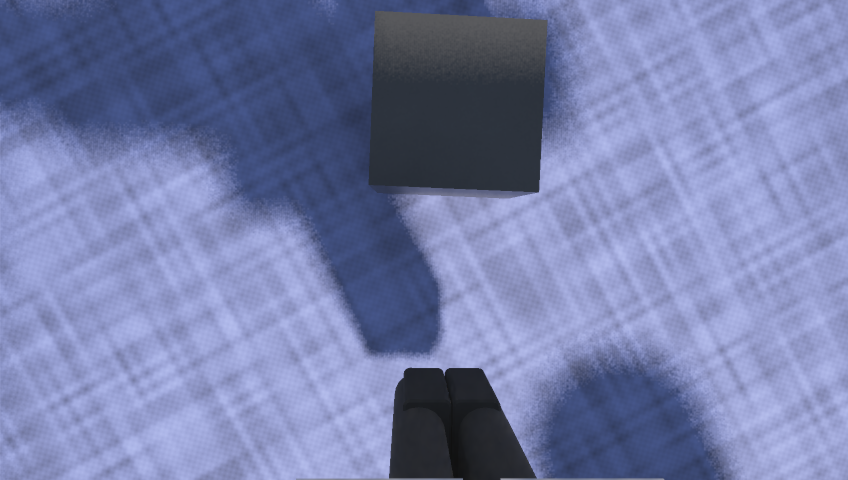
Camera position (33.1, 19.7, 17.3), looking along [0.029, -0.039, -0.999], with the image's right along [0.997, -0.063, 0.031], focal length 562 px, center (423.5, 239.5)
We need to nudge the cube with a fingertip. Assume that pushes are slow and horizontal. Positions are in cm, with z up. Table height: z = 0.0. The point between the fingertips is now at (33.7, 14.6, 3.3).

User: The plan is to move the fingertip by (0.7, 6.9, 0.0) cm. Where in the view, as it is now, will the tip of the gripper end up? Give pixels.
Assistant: (454, 146)

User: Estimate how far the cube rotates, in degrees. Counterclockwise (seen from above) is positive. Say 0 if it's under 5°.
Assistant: 0
